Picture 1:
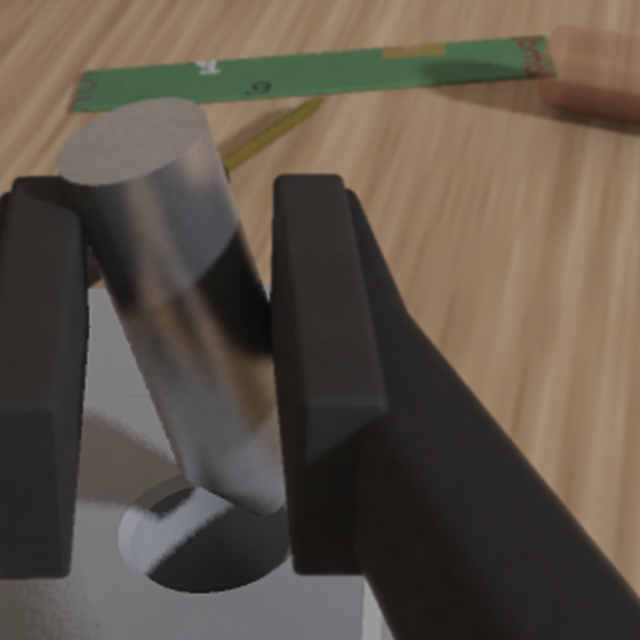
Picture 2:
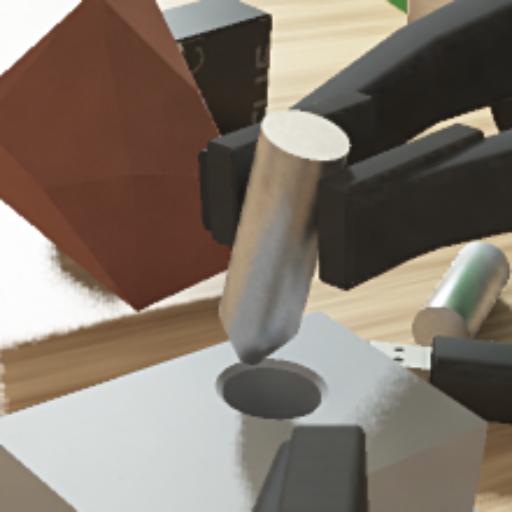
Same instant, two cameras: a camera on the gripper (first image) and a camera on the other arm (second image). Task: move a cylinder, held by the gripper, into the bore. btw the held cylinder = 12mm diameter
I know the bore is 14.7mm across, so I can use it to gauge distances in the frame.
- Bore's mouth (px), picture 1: x=210, y=527
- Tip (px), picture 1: x=265, y=501
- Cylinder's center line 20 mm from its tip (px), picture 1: x=200, y=325
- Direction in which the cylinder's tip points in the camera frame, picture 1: [0.29, 0.78, 0.55]
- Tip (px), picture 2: x=249, y=357
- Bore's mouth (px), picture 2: x=272, y=388
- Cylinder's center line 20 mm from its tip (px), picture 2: x=277, y=246
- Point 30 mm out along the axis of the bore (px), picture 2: x=285, y=202
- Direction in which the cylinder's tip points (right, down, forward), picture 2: [-0.30, 0.70, 0.65]
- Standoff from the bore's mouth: 3 mm
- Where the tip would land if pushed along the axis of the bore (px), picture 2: x=248, y=372
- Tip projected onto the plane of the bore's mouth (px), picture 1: x=268, y=524
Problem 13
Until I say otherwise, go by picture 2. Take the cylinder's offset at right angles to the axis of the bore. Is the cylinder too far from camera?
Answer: Yes
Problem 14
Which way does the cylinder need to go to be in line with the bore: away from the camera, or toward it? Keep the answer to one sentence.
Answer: It needs to go toward the camera.
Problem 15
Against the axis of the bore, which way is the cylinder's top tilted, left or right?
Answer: Right
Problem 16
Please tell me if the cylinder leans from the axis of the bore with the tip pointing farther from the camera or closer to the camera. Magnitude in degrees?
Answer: 6° farther
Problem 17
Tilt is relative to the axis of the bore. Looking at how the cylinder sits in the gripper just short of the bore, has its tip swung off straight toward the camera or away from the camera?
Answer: Its tip has swung 6° away from the camera.
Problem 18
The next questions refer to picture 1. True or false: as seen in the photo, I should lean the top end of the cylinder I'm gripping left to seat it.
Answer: False
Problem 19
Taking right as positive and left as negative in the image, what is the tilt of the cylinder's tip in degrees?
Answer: 10°
